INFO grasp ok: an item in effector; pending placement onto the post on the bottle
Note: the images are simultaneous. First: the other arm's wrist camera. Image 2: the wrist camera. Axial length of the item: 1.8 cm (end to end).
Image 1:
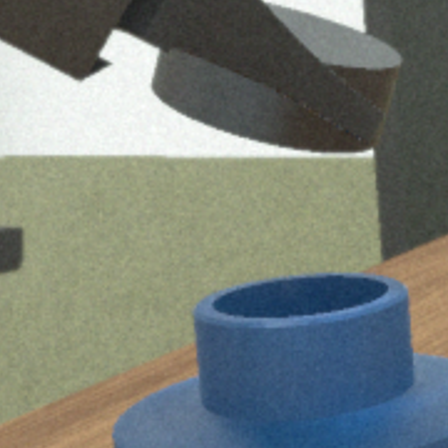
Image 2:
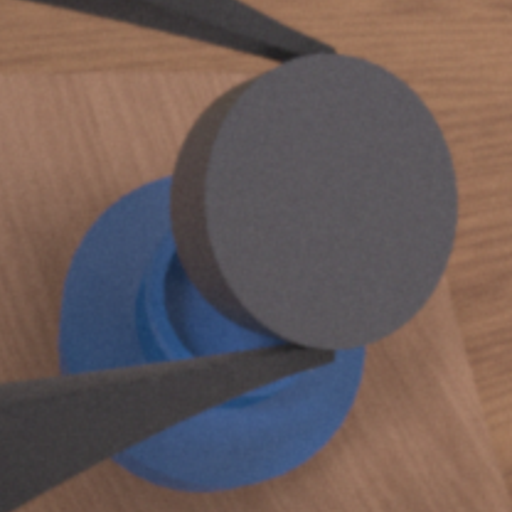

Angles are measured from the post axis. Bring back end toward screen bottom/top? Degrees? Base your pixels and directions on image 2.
Toward screen top, 16°
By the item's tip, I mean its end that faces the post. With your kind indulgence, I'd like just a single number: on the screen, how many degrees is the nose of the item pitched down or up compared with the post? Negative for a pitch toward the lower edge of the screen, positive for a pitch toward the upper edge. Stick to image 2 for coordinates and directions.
+16°
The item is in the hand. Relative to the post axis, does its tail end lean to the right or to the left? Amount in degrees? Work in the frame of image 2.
12° right
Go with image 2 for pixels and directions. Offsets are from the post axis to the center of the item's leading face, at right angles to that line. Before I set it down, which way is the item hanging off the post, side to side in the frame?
Left
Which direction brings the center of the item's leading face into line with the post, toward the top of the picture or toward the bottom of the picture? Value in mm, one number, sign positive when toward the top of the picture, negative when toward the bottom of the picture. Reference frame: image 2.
-6
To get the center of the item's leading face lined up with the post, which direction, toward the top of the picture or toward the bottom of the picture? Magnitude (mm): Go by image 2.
6 mm down
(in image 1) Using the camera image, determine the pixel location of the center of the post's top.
(301, 295)
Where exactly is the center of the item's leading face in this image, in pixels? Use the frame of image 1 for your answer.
(266, 112)
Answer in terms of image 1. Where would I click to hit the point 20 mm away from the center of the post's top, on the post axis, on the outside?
(293, 202)
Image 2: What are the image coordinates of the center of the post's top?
(242, 295)
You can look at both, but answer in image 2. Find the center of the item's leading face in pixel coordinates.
(293, 205)
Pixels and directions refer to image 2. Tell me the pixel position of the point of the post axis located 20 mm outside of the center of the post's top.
(267, 268)
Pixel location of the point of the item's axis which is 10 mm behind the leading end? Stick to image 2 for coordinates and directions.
(319, 202)
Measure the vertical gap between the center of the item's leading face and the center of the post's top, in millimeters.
39
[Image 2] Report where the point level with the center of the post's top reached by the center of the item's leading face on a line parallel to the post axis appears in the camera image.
(240, 270)
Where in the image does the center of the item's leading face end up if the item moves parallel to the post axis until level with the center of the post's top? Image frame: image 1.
(281, 293)
